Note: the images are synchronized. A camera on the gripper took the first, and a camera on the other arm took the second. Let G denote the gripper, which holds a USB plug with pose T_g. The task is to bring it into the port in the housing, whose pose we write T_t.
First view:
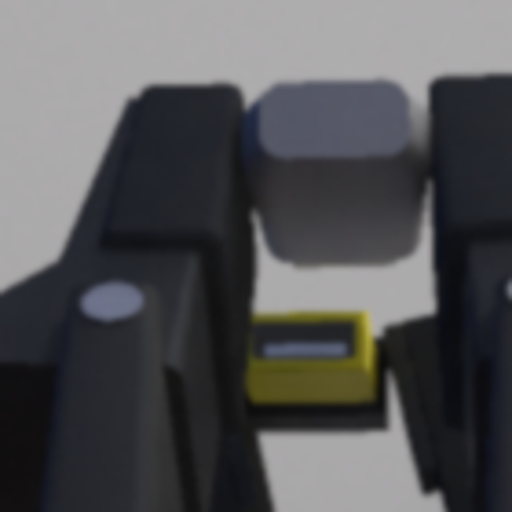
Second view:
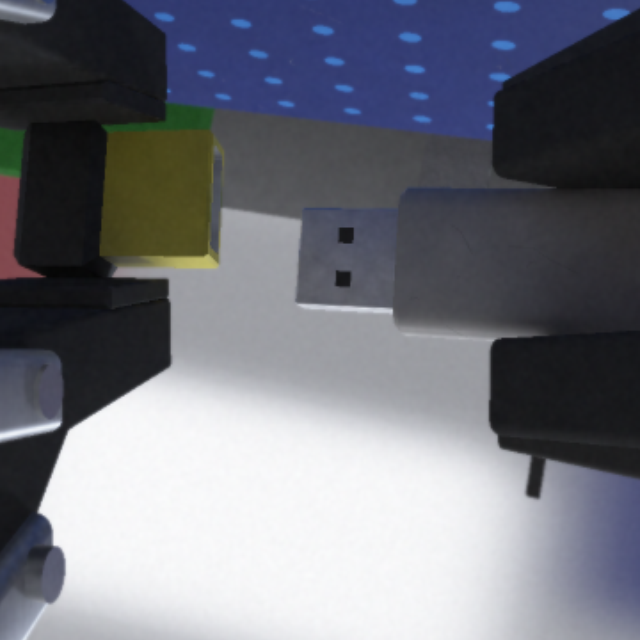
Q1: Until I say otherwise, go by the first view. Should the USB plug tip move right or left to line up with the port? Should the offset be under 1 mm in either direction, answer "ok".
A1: Left

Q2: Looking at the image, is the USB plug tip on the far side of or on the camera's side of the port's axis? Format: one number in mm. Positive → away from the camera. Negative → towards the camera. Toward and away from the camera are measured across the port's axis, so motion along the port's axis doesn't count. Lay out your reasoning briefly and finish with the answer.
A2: The first view: leading end at (344, 249), port at (304, 340)
The second view: leading end at (302, 258), port at (216, 200)
Let g be the gap along the axis, d the offset away from the first view's camera, and s the offset to the right in the first view
s ≈ 7.1 mm
In the first view it looks 9.0 mm out along the axis: 0.34 g + 0.94 d - 0.05 s = 9.0
In the second view it looks 10.7 mm out along the axis: 0.98 g + 0.2 d - 0.01 s = 10.7
Solving: g = 9.7 mm, d = 6.5 mm
Answer: +6.5

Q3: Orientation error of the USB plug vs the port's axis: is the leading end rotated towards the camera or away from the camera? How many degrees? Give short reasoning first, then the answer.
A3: If it were straight, the USB plug would be seen about 23° from end-on
It's seen about 14° from end-on
Its rear end leans 23 - 14 = 9° towards the camera, so its leading end points away from the camera
Answer: 9° away

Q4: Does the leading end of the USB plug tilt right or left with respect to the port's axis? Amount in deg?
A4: 1° left

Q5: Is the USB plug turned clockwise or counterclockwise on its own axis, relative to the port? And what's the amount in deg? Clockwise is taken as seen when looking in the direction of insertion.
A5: 1° counterclockwise
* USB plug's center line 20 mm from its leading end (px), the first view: (341, 203)
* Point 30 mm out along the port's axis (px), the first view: (276, 245)
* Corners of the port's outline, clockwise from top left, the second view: (214, 144), (222, 156), (218, 255), (209, 247)
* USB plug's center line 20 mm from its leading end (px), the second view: (472, 264)
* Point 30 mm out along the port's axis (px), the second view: (480, 198)
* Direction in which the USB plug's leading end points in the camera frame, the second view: [-0.91, -0.02, 0.42]
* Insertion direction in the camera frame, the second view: [-0.96, 0.00, 0.27]
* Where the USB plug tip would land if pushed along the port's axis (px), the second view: (226, 257)
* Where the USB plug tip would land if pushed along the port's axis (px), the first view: (350, 278)
